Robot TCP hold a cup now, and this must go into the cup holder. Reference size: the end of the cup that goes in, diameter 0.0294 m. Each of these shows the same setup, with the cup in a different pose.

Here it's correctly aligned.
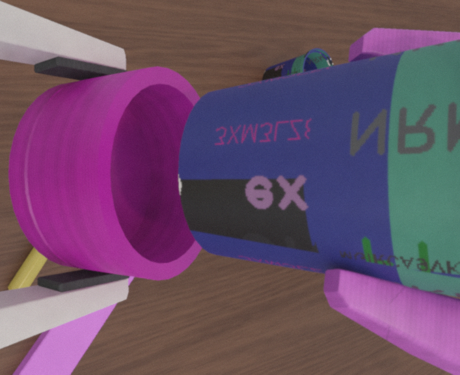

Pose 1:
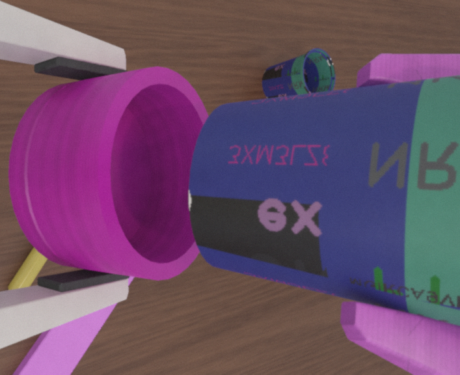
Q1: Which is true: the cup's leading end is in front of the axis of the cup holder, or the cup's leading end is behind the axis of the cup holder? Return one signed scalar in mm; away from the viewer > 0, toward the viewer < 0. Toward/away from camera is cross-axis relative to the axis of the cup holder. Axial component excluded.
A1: +0.4

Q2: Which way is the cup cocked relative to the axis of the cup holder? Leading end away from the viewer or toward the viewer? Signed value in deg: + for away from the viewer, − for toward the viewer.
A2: -2

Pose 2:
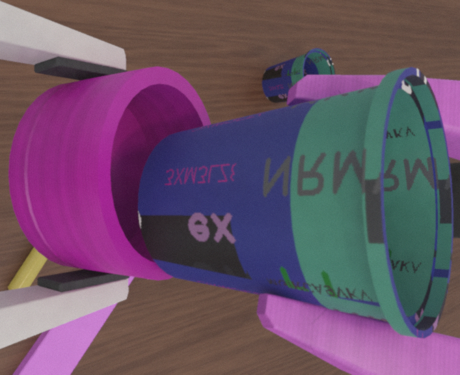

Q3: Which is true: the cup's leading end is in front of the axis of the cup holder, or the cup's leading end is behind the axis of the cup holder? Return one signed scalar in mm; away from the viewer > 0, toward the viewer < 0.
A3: +4.6

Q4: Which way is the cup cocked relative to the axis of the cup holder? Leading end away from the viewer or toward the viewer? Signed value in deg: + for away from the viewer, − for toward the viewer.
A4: +6

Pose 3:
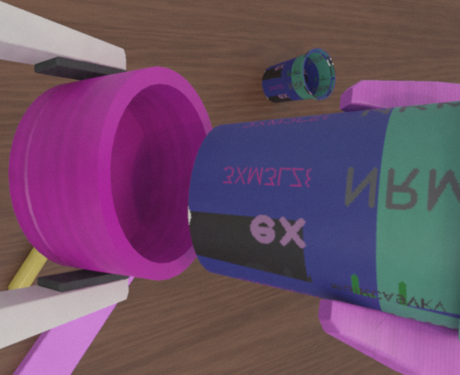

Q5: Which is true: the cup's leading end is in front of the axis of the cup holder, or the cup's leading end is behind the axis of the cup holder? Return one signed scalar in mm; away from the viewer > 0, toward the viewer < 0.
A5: +8.0

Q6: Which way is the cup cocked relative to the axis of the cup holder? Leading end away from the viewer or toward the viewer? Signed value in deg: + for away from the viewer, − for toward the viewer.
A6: -3

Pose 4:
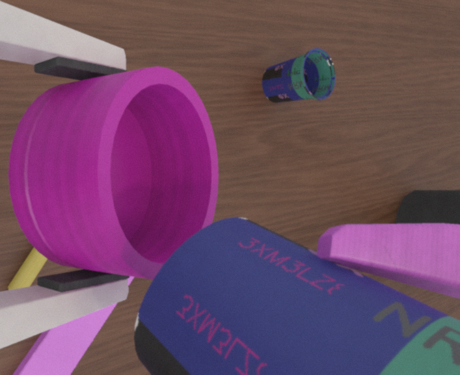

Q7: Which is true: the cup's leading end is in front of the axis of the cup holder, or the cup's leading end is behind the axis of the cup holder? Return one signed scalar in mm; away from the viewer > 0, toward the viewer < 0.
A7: -6.4

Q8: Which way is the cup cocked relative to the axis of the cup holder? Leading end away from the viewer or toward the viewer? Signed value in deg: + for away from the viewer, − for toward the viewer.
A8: +10

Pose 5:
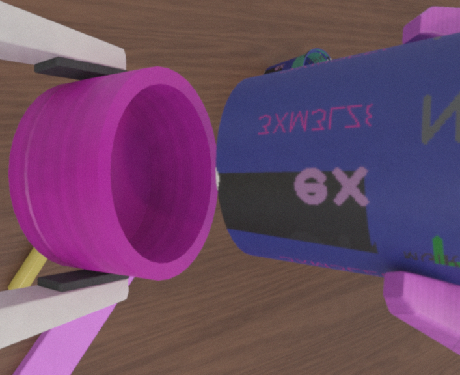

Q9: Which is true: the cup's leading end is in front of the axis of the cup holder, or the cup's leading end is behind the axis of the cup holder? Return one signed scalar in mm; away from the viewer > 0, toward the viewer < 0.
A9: -2.1

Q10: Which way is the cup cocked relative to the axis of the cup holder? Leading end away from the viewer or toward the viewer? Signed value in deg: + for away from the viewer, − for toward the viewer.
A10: 0

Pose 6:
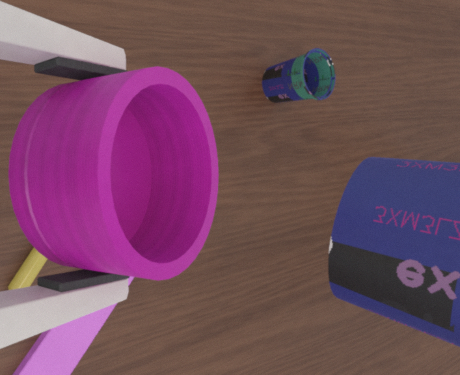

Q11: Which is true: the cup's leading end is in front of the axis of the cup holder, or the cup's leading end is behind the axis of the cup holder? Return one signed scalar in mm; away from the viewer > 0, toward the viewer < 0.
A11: +27.4

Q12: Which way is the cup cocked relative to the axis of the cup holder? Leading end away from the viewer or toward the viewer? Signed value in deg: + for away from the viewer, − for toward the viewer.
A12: +4
